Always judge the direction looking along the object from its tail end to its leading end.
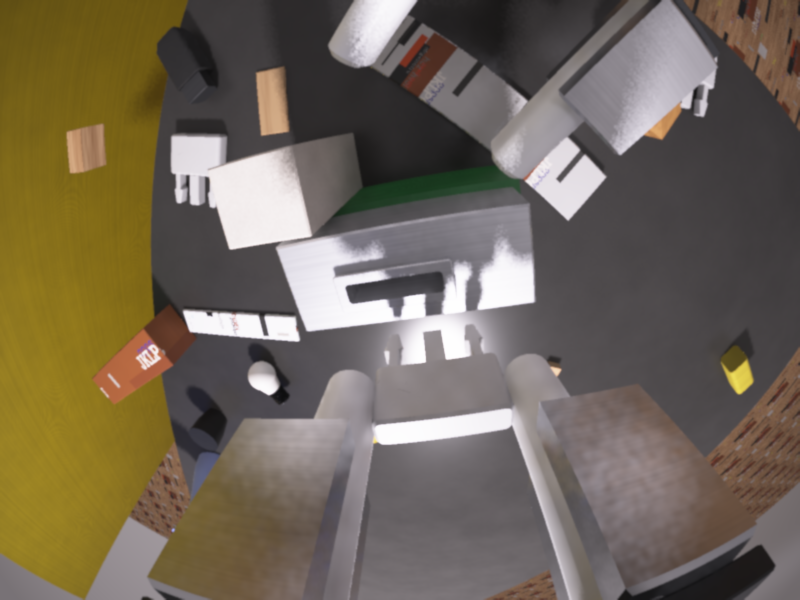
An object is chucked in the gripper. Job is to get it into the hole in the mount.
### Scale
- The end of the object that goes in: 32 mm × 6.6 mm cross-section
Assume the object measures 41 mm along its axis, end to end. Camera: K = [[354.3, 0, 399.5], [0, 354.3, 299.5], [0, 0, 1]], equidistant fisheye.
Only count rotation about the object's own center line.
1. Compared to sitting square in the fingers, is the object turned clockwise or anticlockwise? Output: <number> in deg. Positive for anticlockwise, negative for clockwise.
2.5
